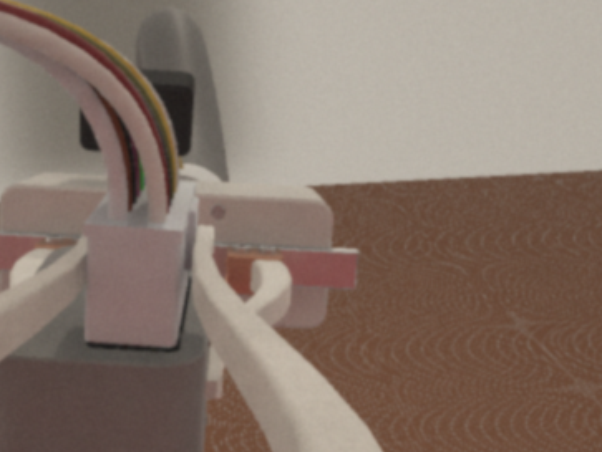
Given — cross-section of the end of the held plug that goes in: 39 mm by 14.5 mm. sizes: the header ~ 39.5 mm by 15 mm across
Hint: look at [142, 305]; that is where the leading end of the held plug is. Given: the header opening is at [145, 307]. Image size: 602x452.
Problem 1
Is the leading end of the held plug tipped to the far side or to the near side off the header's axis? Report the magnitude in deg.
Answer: near side, 1.3 degrees

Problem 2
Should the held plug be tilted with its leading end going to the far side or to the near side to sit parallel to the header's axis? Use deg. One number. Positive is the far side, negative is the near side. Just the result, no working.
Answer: +1.3
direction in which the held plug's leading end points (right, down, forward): [-0.07, 0.97, 0.25]
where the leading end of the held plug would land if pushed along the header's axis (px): [142, 309]
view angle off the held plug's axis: 71.1 degrees

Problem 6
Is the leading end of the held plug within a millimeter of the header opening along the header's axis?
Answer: yes

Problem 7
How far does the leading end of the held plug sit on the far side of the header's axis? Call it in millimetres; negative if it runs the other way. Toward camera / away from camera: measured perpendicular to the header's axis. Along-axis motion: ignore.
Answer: -1
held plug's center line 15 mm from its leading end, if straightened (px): [144, 224]

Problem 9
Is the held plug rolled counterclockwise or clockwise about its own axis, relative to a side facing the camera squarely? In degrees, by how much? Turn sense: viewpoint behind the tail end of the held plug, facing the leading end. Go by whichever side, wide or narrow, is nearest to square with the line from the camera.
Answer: clockwise, 5.2 degrees
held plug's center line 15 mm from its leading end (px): [146, 223]
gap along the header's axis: 1 mm
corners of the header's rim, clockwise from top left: [118, 271], [192, 275], [179, 353], [84, 347]
